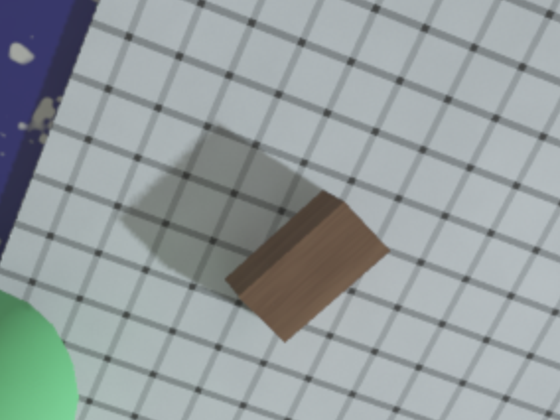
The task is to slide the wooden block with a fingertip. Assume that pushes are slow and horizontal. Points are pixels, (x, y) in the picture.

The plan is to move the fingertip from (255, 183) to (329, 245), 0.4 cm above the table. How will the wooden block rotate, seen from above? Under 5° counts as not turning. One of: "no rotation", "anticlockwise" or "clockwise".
clockwise
